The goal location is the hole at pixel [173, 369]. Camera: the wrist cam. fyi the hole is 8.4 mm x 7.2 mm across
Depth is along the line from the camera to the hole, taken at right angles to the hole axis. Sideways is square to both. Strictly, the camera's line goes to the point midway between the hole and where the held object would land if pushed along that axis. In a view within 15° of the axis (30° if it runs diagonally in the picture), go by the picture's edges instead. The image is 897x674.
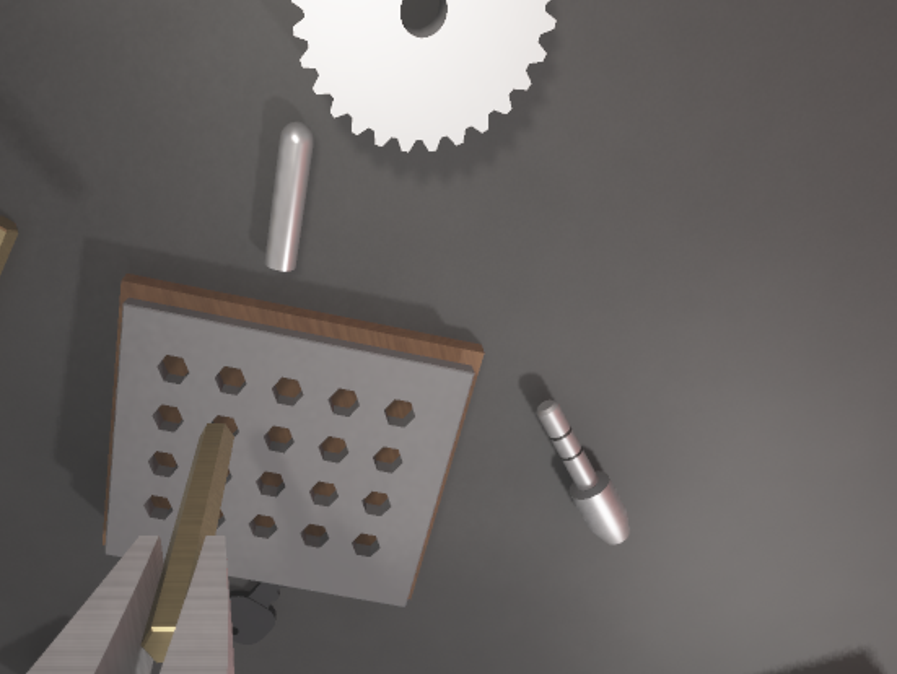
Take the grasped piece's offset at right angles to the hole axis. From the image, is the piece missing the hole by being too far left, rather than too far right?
No

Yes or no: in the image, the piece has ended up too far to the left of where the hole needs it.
No

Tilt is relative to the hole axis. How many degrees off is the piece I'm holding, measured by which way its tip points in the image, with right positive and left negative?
-3°

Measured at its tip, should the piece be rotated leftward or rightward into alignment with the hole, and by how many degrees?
Rightward, 3°

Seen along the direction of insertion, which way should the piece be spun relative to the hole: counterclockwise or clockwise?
It should be spun clockwise.

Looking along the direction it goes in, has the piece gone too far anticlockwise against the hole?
Yes

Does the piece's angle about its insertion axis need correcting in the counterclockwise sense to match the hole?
No.
